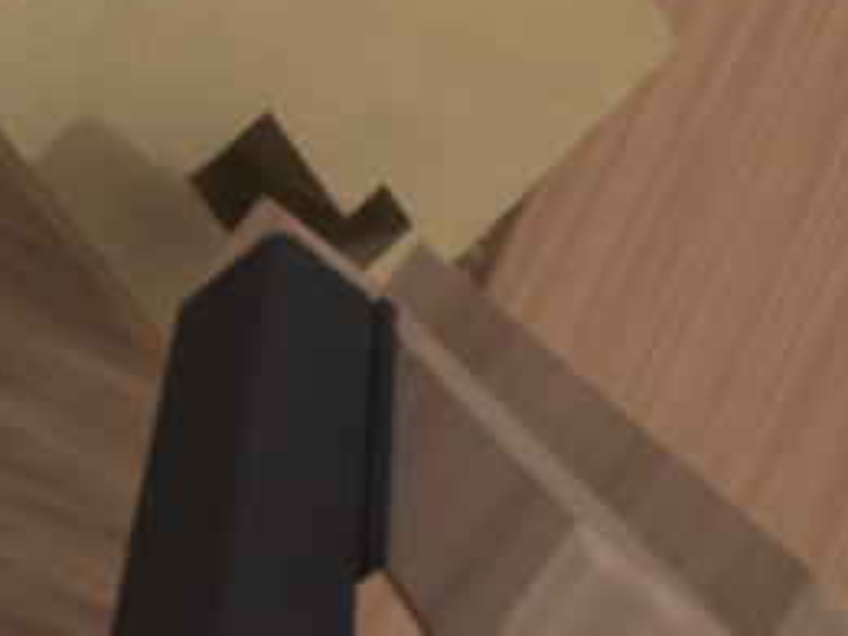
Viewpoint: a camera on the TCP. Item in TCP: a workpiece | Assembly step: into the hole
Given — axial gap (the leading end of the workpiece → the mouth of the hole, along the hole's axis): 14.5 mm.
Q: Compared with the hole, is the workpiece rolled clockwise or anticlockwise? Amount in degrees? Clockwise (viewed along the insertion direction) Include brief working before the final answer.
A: Across its tip, its midline runs from (245,379) to (371,216)
Matched to the hole, that would run from (229,363) to (386,232)
So it's rolled about 14° anticlockwise
=> anticlockwise, 14°
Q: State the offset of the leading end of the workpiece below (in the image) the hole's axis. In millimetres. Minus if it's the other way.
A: 2.3
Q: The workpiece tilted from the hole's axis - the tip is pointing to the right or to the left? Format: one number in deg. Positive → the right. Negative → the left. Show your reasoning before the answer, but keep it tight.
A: Tip at (309,296)
50 mm back along its center line: (540,562)
If it were straight, that would be at (639,541)
The difference has a component of 99.5 px to the left
At about 13.69 px/mm, that's 99.5 / 13.69 = 7.3 mm
Its back end leans asin(7.3 / 50) = 8° that way, so its tip points to the right
=> 8
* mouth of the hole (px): (285,221)
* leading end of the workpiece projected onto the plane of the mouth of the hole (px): (247,251)
